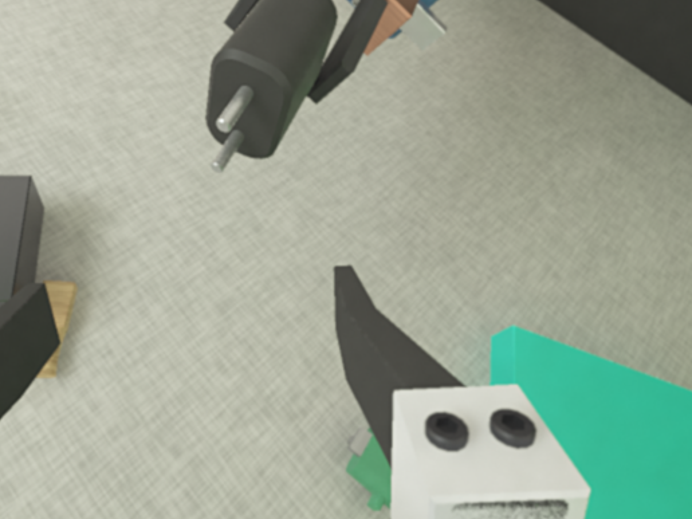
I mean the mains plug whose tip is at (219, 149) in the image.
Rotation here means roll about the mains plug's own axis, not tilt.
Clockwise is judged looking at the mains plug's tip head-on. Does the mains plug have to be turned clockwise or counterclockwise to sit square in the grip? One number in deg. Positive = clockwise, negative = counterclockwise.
22
